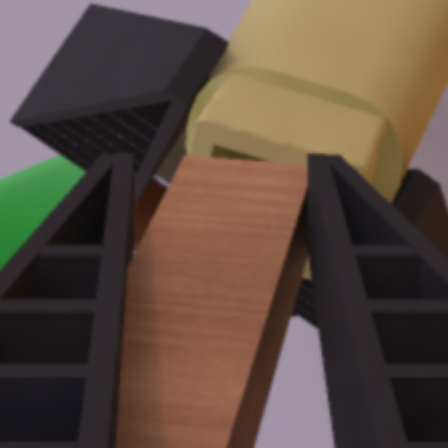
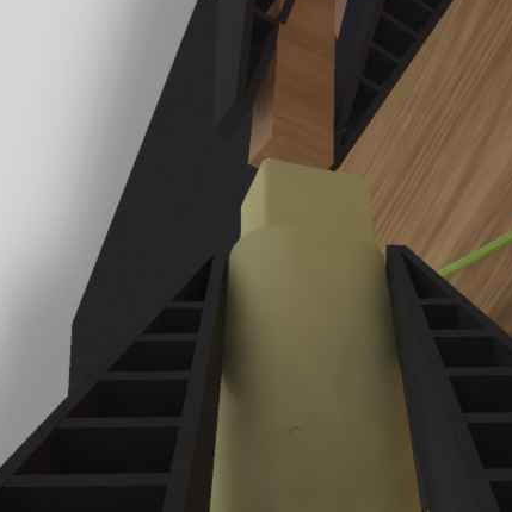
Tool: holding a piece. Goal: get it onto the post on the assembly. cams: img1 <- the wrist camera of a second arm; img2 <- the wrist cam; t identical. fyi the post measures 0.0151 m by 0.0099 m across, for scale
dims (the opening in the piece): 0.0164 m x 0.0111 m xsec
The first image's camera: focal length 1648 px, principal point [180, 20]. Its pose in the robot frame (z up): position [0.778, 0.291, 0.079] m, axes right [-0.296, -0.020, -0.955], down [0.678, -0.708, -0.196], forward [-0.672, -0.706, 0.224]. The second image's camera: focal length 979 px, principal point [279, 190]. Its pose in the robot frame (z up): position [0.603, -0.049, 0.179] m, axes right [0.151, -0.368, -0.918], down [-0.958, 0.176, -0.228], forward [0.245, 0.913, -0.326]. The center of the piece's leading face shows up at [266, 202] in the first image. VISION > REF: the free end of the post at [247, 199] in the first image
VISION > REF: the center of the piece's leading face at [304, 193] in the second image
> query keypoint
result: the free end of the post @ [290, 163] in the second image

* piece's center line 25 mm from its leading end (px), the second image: [308, 298]
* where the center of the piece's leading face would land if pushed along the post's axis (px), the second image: [306, 149]
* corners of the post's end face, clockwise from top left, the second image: [271, 136], [333, 163], [308, 189], [248, 164]
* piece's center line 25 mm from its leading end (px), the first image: [304, 129]
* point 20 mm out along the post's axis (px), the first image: [272, 136]

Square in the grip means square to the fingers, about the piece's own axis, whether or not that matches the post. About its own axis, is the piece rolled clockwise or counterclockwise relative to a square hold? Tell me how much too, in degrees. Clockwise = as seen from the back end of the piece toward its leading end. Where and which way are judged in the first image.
18° clockwise
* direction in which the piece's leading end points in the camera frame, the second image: [-0.01, -0.78, 0.63]

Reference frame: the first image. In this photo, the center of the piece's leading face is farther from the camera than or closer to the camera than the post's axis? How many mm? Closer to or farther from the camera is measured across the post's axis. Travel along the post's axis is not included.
5.3 mm farther

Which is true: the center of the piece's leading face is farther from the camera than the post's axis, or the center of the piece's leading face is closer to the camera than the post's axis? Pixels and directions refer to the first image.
farther
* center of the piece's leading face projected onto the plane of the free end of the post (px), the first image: [250, 244]

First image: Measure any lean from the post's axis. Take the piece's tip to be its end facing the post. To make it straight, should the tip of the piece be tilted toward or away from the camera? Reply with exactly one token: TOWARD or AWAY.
TOWARD

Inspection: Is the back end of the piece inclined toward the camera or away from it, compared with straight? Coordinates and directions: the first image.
The back end is inclined 2° toward the camera.

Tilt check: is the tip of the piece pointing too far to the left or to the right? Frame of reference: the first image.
left

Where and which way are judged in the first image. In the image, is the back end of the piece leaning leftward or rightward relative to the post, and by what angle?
Rightward, 3°

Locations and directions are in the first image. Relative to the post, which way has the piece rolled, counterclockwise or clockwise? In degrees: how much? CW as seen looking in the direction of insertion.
12° counterclockwise

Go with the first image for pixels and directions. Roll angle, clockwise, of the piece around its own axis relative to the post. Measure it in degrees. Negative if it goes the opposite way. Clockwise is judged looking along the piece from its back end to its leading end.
-12

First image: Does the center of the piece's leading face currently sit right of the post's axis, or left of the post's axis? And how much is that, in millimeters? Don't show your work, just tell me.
2.2 mm right

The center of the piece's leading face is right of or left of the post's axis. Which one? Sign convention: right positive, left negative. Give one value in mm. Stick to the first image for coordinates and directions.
+2.2

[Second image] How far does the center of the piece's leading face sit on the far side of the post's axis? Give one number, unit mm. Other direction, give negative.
-4.8

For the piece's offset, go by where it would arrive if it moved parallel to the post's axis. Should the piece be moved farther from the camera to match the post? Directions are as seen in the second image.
Yes
